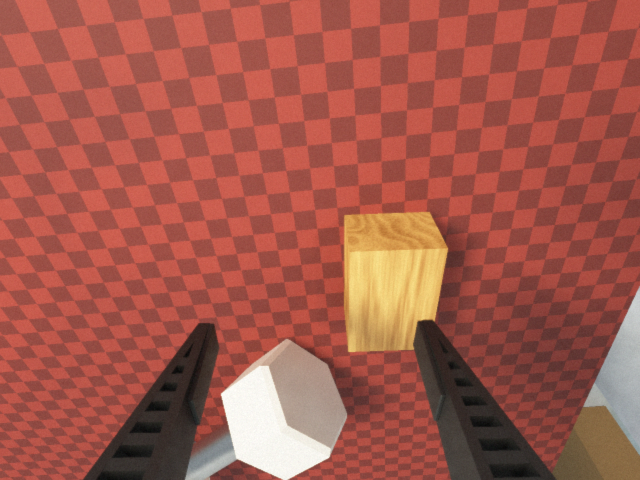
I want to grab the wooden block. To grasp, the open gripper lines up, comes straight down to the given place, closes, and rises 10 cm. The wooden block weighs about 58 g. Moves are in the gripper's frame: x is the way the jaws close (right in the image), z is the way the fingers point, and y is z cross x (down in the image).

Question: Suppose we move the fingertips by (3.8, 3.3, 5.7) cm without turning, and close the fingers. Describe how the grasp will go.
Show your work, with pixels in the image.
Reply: Open fingertips: (323, 294) and (455, 292)
Their height above the table: 2.4 cm
Way in: clear.
The fingers overlap it by 0.9 cm from their tips.
Width at the pads: 4.3 cm
Once gripped, the pads press on it head-on.
Weight: about 58 g
Center of mass: (387, 283), 0.1 cm horizontally from the middle of where it's gripped
The pads can hold that.
Answer: It's held firmly, and lifts cleanly.

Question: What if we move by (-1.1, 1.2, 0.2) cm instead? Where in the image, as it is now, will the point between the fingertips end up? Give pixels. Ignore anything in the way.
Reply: (286, 353)

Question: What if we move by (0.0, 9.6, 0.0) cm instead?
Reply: (317, 473)

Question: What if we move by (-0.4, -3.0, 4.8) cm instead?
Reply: (305, 191)

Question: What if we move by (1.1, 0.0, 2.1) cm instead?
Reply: (343, 291)
